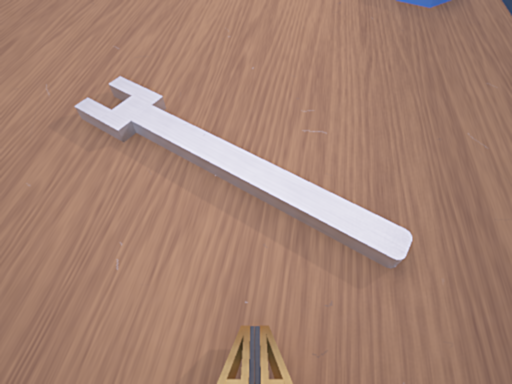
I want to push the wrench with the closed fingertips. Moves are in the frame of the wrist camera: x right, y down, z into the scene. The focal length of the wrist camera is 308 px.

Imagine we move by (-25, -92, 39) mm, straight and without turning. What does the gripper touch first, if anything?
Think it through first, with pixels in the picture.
Path of the gripper's tip: (254, 334) to (205, 116)
Height above the table: 4 mm to 26 mm
Nothing is in the way.
Answer: Nothing

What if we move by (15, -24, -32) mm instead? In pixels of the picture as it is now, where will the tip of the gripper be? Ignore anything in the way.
(308, 302)
